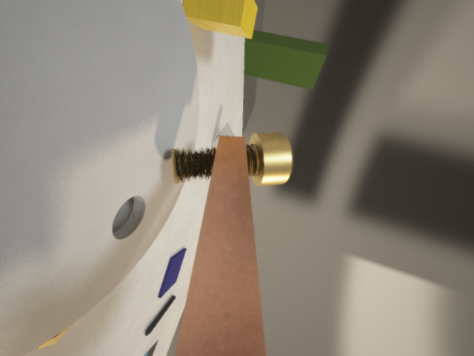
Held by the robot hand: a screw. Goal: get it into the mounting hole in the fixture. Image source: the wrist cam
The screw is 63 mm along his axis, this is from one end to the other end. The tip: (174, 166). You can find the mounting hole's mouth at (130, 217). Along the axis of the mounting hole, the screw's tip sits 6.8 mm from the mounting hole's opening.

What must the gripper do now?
Tilt the screw's rear end 25° down in the image and 16° towards the camera, pivoting on its tip. Shift the screw 30.8 mm down in the image and 8.0 mm towards the camera. Then guide it straight in.
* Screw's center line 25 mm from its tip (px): (219, 162)
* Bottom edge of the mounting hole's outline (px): (121, 239)
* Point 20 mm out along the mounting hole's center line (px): (168, 230)
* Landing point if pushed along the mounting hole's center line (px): (162, 162)
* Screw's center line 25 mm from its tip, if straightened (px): (217, 179)
